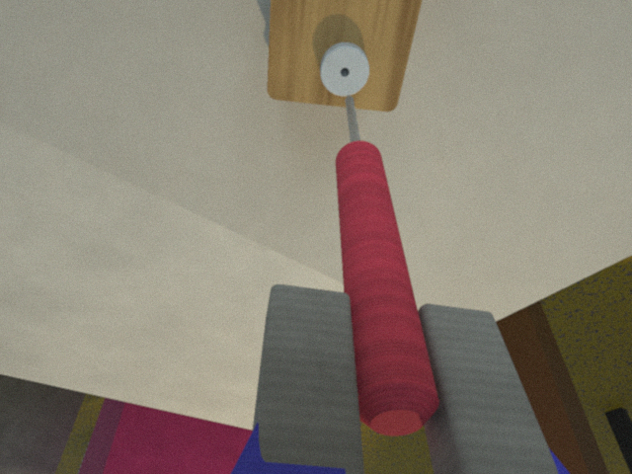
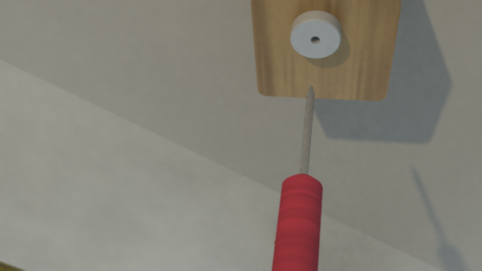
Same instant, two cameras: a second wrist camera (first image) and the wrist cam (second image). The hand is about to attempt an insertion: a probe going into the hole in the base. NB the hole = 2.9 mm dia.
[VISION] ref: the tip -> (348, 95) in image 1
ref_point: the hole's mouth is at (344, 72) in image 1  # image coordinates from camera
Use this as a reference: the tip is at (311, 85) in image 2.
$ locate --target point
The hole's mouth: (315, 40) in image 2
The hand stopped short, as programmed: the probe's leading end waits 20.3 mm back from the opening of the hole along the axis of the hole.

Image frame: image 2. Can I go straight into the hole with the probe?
Yes. It's lined up and straight, so slide it straight in.
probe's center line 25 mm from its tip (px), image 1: (354, 135)
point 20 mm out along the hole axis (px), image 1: (348, 95)
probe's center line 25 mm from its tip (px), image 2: (305, 150)
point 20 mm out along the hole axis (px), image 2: (311, 84)
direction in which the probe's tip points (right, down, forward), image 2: [0.14, -0.74, 0.66]
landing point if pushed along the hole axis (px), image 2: (315, 40)
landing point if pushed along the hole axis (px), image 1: (344, 72)
